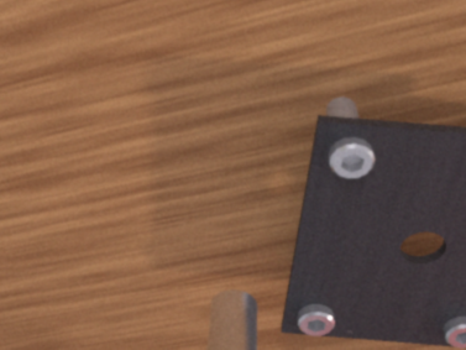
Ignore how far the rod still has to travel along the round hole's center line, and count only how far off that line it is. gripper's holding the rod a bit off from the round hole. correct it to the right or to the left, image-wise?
to the right
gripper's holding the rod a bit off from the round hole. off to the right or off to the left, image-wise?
to the left
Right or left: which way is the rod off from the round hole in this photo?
It's off to the left.
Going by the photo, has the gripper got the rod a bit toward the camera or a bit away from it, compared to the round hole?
A bit toward the camera, 12.2 mm.
